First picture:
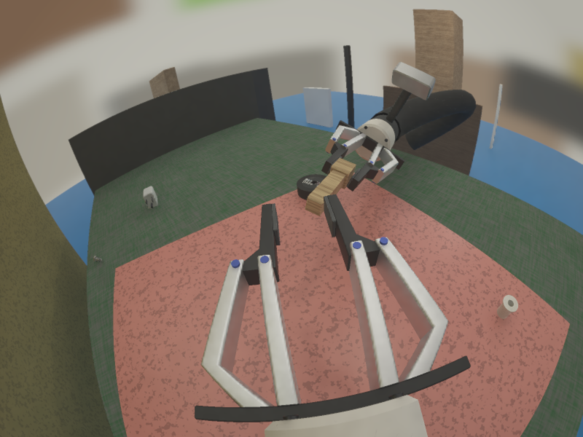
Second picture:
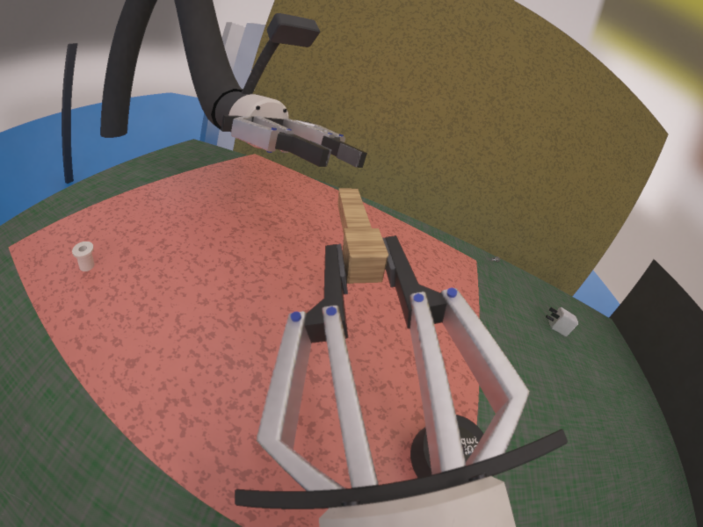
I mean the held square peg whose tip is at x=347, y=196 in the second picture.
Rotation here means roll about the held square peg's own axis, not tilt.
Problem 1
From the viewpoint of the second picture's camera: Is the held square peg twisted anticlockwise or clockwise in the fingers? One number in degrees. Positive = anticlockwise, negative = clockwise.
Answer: -10.9
